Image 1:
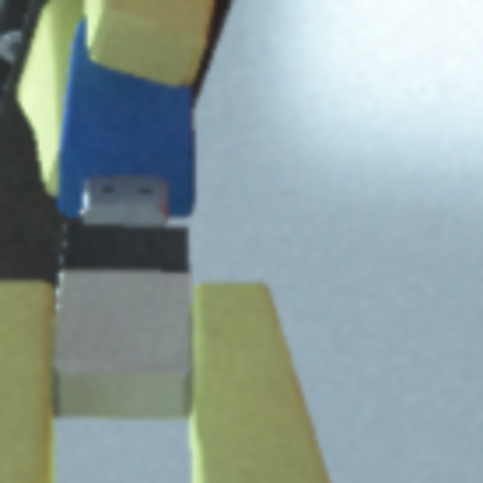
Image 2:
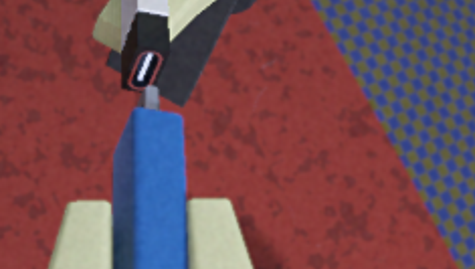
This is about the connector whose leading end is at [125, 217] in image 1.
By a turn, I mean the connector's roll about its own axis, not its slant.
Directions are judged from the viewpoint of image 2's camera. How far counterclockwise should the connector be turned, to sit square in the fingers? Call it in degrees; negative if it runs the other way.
16.4
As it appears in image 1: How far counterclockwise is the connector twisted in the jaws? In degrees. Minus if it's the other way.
16.4
